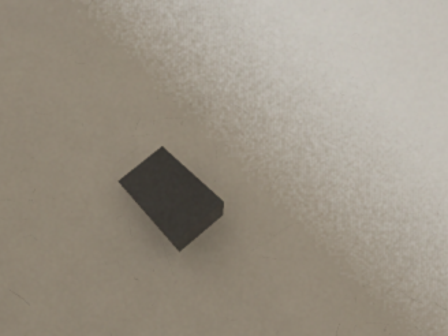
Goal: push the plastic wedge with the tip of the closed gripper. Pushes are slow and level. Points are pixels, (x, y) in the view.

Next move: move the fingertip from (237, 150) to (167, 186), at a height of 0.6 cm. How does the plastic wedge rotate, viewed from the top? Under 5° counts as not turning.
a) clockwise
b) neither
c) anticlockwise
c
